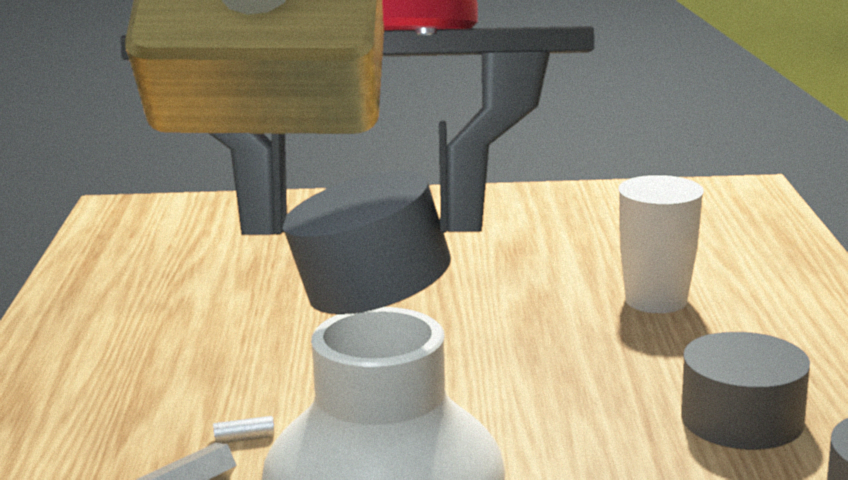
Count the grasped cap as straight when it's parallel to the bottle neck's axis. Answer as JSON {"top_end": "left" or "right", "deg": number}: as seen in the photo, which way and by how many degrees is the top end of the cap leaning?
{"top_end": "left", "deg": 15}
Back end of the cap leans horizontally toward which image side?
Left
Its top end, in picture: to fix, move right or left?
right
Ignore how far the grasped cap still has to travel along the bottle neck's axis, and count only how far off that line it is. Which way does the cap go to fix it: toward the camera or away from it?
Toward the camera, 2.2 mm.
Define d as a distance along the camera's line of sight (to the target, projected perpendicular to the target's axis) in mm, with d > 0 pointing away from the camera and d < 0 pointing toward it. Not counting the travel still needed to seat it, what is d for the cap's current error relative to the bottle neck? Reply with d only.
2.2
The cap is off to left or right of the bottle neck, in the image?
Right
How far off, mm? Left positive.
-1.2 mm
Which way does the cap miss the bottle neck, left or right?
right
